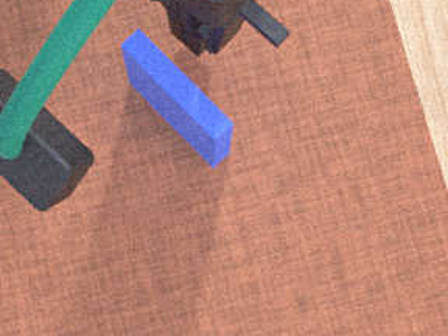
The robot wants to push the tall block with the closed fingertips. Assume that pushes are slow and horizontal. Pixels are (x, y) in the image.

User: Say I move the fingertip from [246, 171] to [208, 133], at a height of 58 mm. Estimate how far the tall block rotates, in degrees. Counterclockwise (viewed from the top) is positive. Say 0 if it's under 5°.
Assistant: 0
